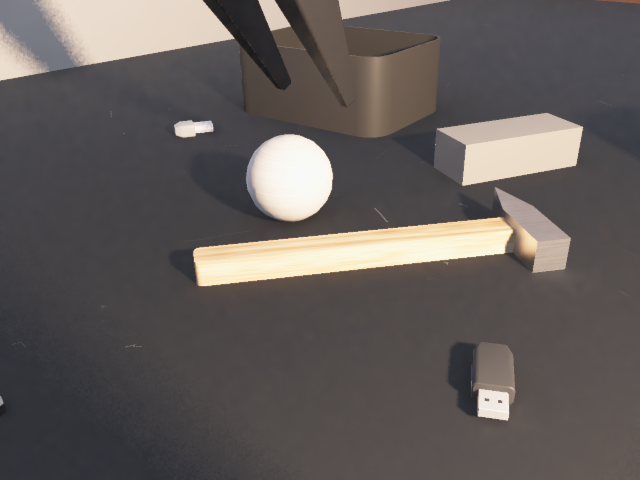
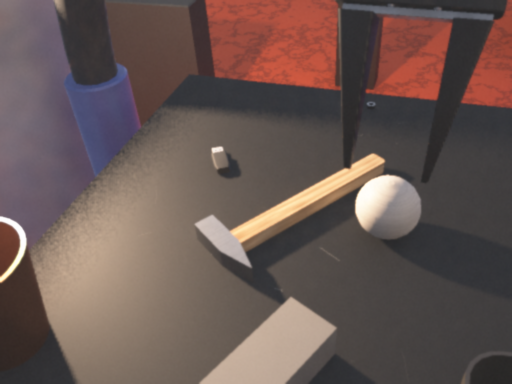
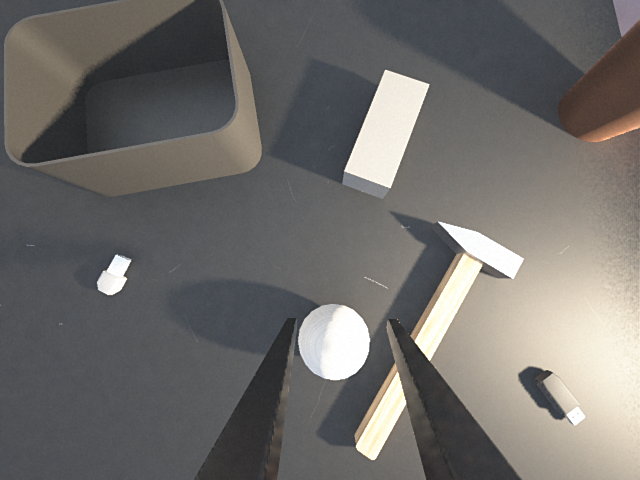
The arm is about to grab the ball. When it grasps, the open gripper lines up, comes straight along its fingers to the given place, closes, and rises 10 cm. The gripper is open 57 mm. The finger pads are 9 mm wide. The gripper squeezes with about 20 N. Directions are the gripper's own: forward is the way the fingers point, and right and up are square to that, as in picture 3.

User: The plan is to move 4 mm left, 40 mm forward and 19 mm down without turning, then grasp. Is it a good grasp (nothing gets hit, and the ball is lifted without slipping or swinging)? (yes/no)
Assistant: no

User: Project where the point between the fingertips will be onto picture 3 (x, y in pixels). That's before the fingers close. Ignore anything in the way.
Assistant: (333, 308)

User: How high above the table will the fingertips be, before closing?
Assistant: 37 mm
